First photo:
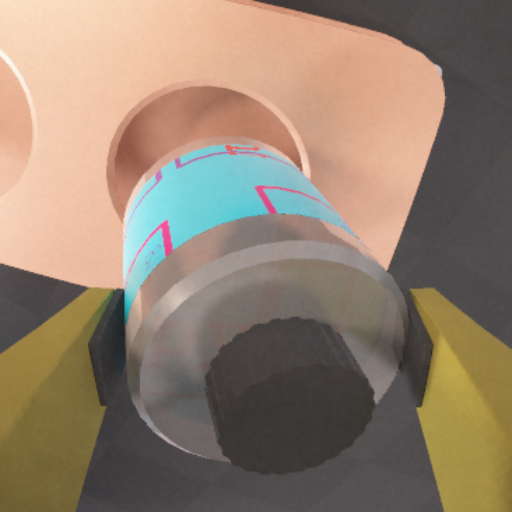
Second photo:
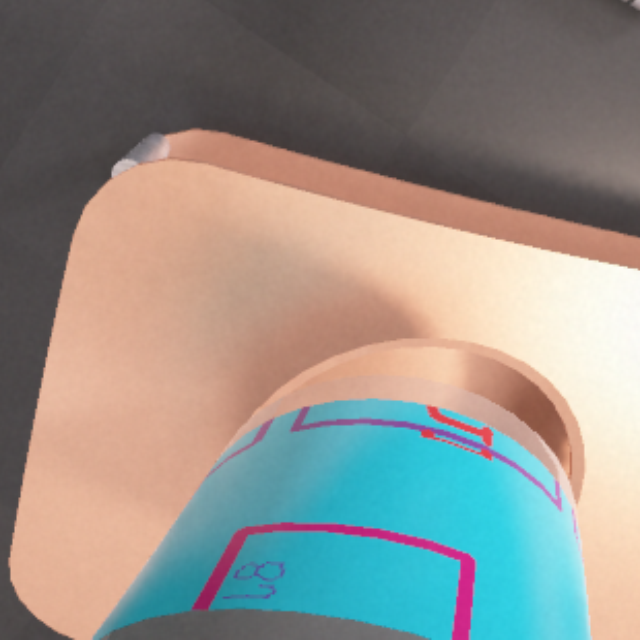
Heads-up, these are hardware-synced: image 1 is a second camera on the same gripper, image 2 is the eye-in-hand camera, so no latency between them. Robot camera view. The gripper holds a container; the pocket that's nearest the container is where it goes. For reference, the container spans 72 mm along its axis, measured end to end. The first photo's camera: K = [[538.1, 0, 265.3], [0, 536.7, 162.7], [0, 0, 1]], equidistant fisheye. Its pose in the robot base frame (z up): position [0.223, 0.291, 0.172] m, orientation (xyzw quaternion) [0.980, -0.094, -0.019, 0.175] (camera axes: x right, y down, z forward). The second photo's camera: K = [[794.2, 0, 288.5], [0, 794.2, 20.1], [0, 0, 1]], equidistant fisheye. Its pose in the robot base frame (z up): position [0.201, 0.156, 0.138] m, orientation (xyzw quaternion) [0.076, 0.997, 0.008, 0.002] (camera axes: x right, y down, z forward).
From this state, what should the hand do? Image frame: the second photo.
Tilt the container's rear end 14 degrees right and 4 degrees away from the camera, pivoting on its leading end. Shift the container 3.4 mm right and 7.6 mm away from the camera. Then slide it straight in.
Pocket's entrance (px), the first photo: (206, 181)
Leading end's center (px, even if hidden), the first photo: (220, 226)
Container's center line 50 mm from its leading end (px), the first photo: (265, 343)
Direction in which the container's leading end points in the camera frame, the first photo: [-0.24, -0.33, 0.91]
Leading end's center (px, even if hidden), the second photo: (390, 525)
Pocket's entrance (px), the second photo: (407, 499)
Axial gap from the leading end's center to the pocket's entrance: 15.8 mm
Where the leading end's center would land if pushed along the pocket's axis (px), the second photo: (379, 468)
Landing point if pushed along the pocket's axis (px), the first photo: (225, 202)
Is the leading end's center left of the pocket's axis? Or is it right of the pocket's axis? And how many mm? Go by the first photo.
Right, 6.6 mm
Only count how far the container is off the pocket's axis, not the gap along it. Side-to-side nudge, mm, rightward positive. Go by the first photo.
-6.6 mm
